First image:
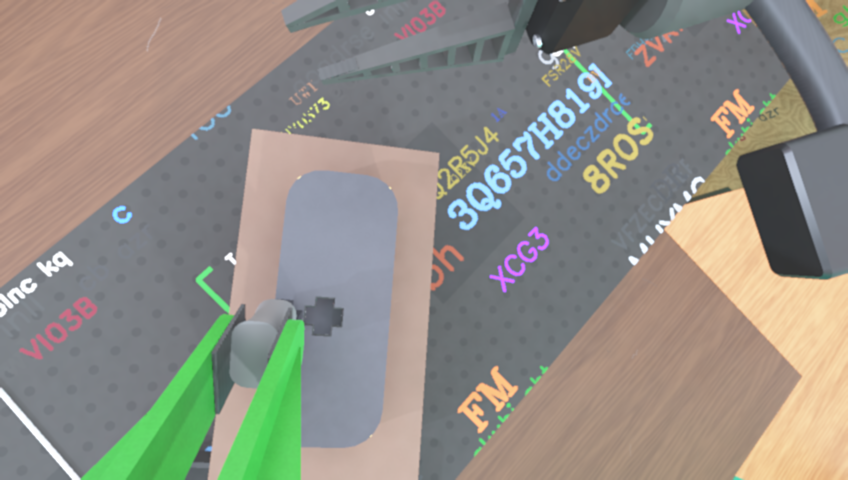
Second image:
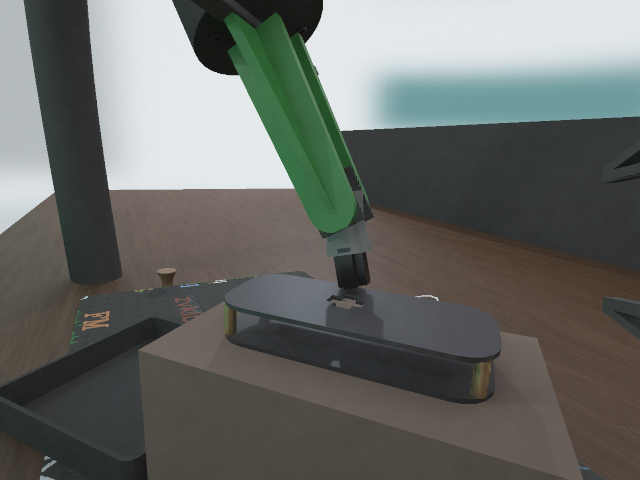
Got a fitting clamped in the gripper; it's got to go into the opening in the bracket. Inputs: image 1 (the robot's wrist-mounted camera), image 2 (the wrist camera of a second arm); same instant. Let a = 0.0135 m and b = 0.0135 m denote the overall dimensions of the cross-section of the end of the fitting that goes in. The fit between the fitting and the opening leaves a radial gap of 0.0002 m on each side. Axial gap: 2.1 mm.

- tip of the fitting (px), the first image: x=284, y=316
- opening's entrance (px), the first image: x=323, y=316
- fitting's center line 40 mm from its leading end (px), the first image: x=255, y=353
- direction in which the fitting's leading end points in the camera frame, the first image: [-0.07, -0.12, 0.99]
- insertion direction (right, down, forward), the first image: [-0.19, 0.13, 0.97]
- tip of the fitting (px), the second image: x=354, y=285
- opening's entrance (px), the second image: x=346, y=301
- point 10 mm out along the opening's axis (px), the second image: x=347, y=278
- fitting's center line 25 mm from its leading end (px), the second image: x=345, y=230
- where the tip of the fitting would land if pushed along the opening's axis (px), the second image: x=354, y=289
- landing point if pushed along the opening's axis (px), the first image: x=285, y=316
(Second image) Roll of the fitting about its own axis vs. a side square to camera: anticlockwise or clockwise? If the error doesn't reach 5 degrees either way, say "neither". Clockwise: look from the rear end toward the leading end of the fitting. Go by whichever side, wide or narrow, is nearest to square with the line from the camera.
clockwise
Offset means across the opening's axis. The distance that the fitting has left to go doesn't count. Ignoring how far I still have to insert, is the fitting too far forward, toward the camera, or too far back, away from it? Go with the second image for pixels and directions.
It's too far back.
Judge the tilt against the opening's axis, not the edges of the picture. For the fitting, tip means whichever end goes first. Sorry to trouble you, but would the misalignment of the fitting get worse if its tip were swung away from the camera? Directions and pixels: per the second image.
No
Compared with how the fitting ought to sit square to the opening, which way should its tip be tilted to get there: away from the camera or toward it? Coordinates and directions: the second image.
Away from the camera
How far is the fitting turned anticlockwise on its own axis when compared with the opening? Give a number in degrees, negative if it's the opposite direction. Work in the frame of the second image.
0
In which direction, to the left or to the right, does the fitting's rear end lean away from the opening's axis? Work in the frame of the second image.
left
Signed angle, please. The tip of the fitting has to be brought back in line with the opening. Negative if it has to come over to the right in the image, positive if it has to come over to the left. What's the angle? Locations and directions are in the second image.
13°
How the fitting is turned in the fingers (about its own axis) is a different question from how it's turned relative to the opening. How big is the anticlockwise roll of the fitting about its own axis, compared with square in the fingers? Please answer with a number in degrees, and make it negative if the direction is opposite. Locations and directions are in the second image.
0
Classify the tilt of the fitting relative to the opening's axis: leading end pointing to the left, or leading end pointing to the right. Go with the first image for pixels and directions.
right
